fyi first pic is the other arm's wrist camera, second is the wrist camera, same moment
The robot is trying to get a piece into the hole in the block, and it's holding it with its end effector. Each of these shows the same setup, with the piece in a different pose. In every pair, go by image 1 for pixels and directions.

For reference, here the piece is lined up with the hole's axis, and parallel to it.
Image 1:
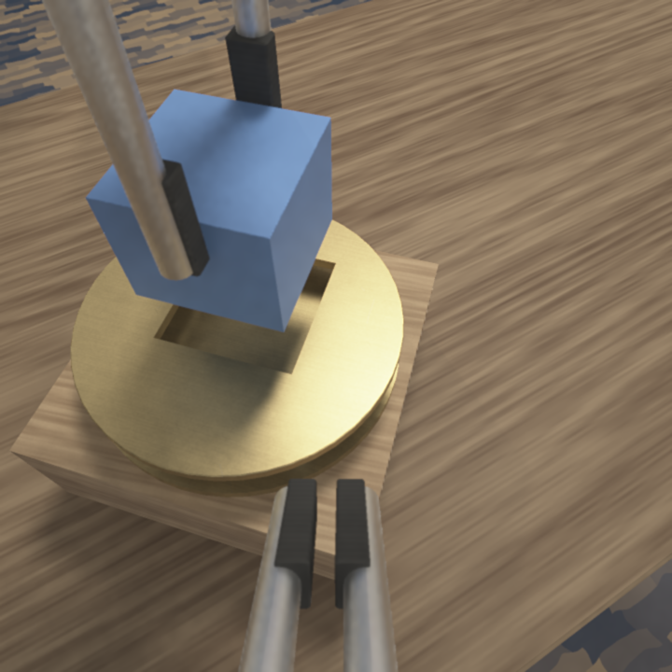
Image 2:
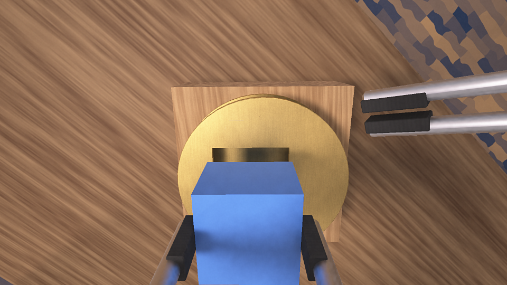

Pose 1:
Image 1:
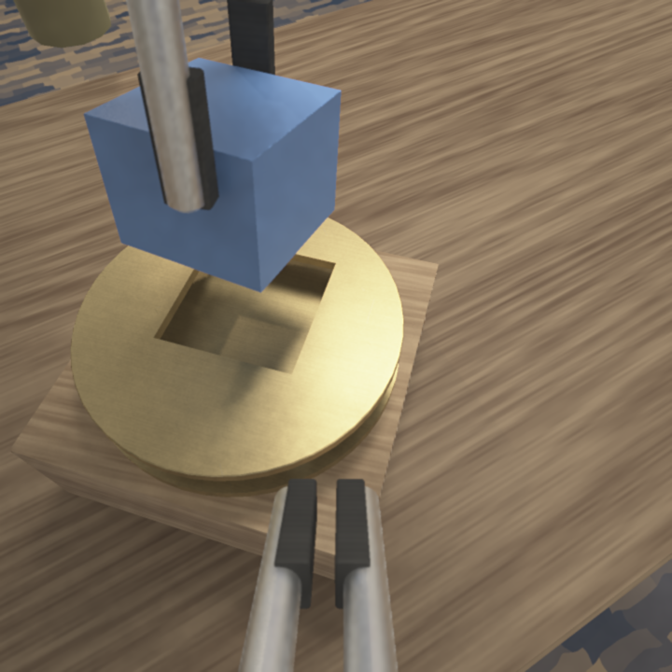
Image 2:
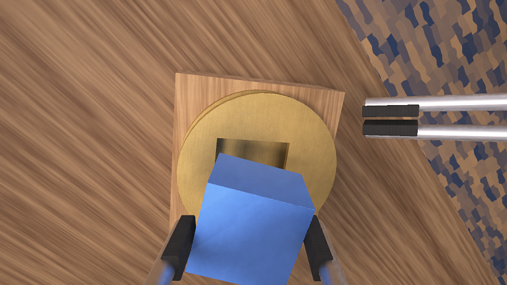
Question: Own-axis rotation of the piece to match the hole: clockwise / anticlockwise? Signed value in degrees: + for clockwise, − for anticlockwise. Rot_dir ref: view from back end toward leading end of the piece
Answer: -8.3

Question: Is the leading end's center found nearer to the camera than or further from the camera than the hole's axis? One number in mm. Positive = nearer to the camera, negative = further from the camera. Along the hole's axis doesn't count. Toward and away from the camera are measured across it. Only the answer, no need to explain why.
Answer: -7

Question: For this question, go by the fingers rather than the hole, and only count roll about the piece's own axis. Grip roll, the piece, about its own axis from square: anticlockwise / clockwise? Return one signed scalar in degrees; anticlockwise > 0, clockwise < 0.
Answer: -16.0
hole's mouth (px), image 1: [249, 298]
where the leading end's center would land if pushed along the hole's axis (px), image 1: [247, 286]
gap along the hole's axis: 34 mm

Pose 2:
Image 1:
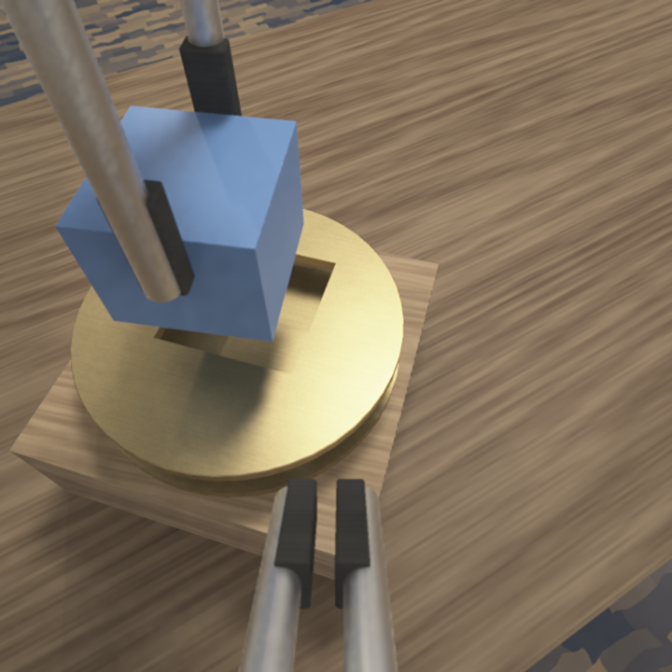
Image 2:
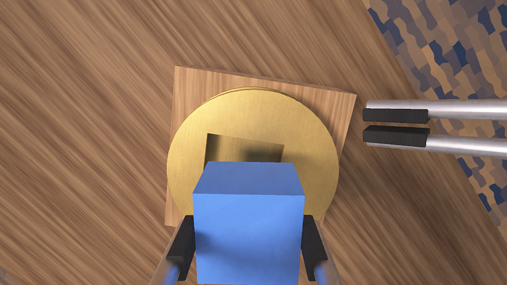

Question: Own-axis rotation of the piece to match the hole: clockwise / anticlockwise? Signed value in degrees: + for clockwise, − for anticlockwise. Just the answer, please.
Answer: 7.9

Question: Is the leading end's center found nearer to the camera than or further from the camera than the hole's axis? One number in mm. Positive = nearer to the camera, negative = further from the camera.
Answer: 4

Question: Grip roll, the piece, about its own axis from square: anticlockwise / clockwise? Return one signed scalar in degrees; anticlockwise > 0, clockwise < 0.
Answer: -1.3
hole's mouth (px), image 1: [249, 298]
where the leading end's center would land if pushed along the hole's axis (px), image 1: [227, 311]
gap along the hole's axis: 26 mm

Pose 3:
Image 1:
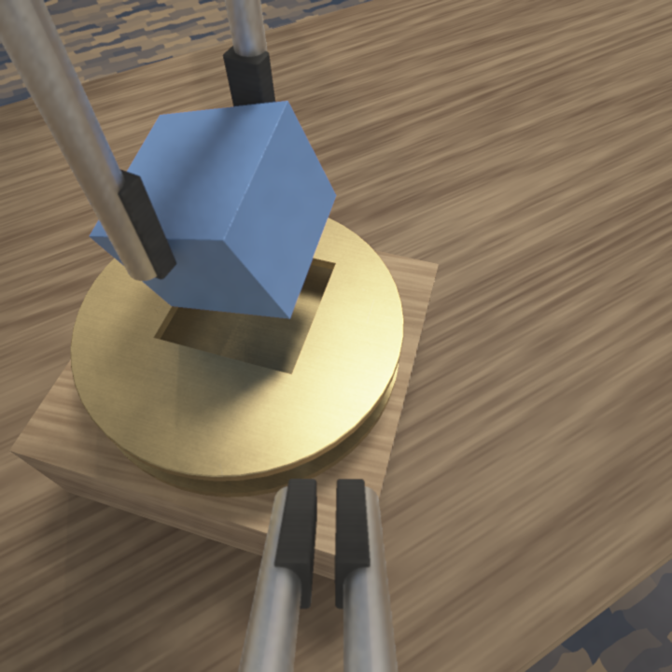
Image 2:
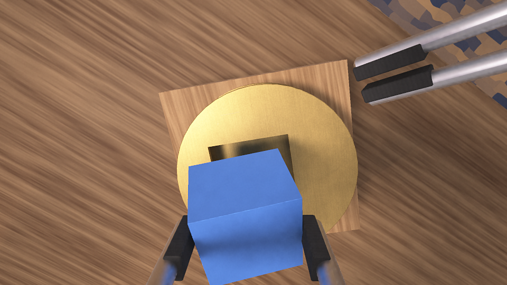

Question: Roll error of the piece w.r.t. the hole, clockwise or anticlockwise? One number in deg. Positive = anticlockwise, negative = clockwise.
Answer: -2.1

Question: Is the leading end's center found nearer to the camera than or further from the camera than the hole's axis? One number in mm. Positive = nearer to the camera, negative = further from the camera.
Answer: -8

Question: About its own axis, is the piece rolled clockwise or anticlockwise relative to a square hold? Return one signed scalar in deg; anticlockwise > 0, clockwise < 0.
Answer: 5.6
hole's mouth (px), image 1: [249, 298]
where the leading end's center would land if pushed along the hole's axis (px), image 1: [259, 282]
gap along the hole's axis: 19 mm

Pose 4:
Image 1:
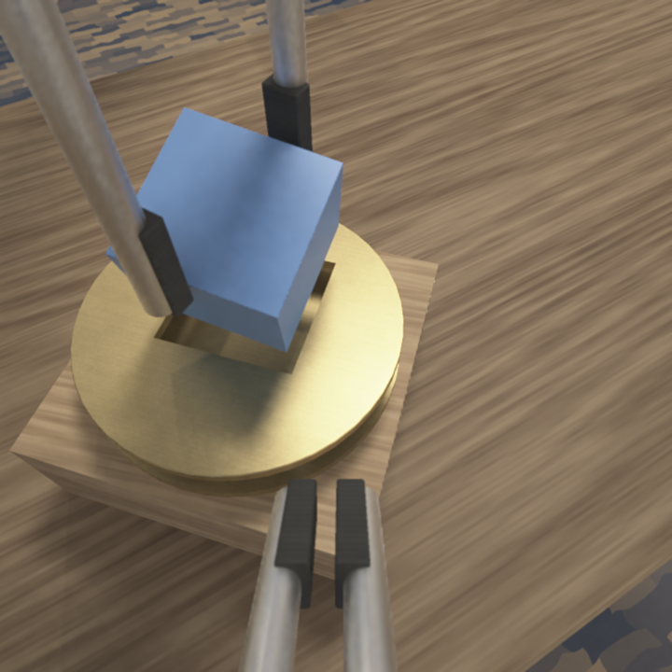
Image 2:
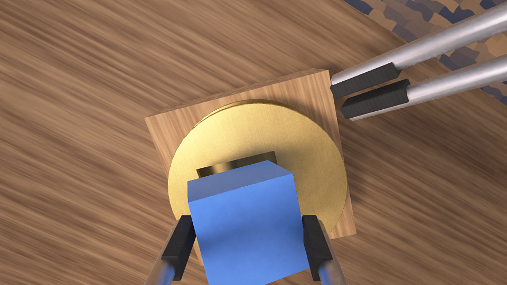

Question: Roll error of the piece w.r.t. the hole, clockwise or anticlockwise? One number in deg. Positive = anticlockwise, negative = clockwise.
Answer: -3.6

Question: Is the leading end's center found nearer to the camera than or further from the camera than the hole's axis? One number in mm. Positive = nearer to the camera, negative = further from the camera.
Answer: -4

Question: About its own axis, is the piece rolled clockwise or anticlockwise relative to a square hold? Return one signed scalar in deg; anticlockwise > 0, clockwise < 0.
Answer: 11.9
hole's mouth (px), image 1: [249, 298]
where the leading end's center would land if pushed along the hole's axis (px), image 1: [253, 290]
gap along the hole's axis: 17 mm
